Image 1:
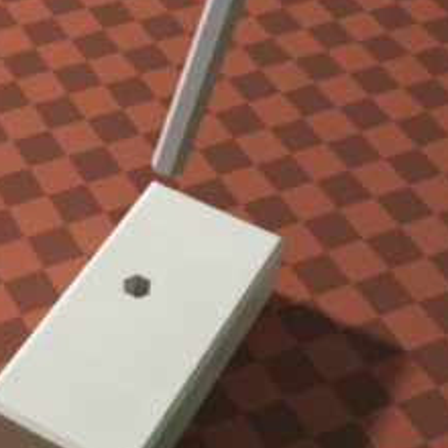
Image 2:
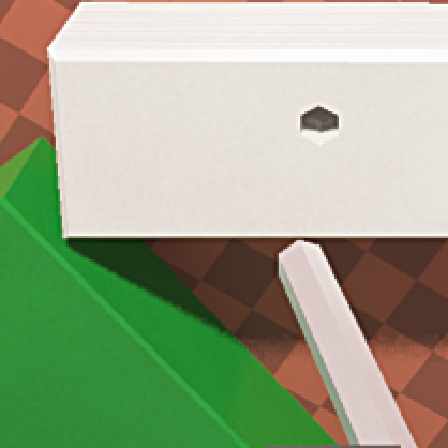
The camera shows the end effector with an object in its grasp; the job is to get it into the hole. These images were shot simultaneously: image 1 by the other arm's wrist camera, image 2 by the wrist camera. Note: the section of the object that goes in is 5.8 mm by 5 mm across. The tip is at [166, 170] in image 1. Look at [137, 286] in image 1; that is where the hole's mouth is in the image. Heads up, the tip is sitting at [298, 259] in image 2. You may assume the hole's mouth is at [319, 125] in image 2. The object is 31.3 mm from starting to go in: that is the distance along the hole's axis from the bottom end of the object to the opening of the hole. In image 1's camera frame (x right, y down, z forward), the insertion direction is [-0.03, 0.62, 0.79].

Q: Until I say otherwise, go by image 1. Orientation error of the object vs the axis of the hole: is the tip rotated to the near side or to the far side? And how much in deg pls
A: 19° to the near side
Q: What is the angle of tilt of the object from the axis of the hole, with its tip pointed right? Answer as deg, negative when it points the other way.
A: -9
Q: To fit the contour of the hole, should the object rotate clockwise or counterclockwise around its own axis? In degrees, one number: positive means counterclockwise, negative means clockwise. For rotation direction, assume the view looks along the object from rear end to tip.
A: 0
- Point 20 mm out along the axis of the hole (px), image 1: [149, 214]
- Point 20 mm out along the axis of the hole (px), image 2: [305, 198]
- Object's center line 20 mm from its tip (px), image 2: [345, 363]
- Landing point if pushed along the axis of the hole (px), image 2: [321, 135]
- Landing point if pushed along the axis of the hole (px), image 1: [145, 288]
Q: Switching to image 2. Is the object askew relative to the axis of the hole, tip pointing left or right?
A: Left
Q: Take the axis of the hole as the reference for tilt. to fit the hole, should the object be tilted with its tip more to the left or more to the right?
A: right
